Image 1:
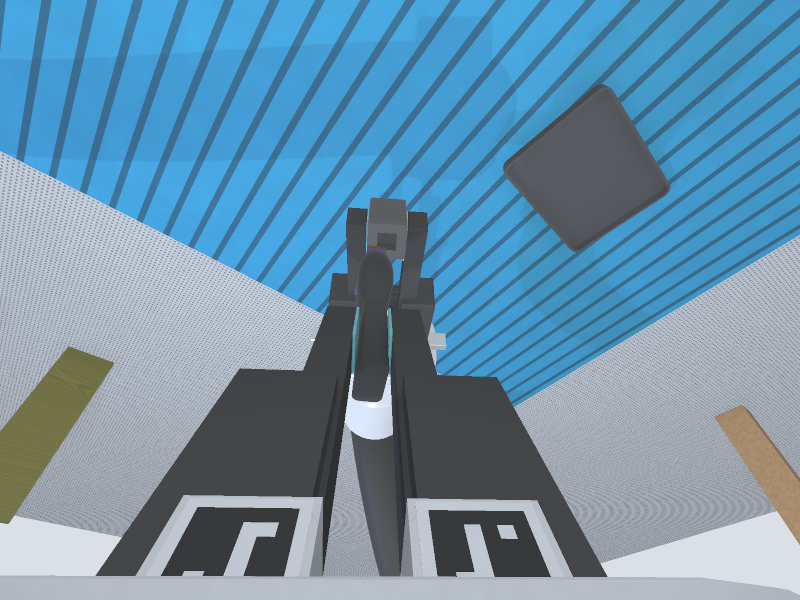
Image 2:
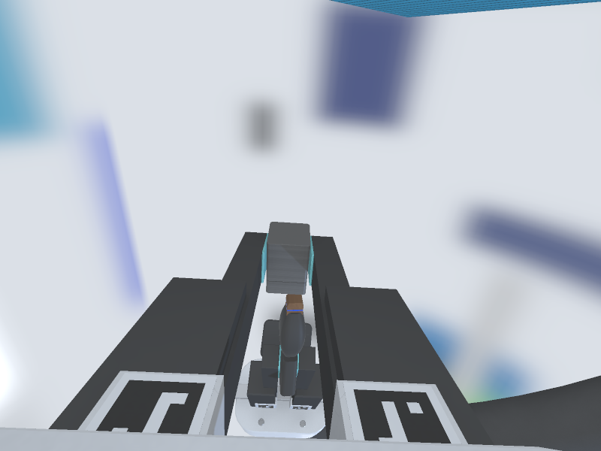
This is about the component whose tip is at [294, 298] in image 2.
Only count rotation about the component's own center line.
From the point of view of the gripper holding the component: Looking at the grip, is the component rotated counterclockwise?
No

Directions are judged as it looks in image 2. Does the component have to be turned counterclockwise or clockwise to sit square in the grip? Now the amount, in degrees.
6° clockwise
